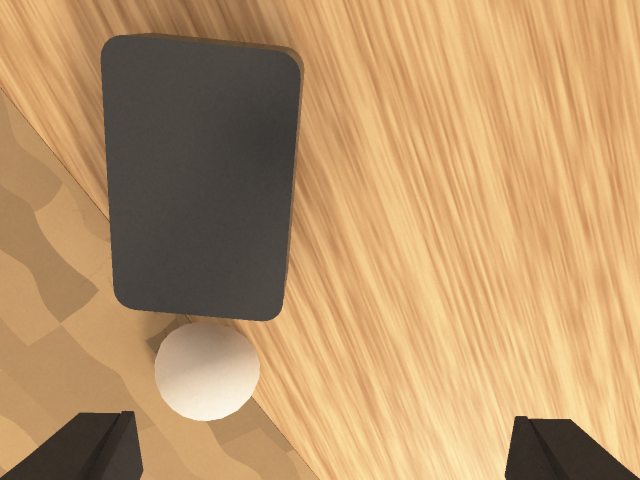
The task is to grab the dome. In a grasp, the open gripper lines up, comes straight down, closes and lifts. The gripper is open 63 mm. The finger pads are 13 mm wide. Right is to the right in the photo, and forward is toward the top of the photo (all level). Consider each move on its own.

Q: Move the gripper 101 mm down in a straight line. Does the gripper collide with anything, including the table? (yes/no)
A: yes

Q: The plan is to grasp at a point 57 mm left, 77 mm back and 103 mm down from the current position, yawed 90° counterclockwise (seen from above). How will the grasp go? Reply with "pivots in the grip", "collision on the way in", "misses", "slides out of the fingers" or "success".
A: slides out of the fingers

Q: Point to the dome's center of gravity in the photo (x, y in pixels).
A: (204, 378)

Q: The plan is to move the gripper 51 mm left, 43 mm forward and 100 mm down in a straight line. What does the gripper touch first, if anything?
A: The bar of soap
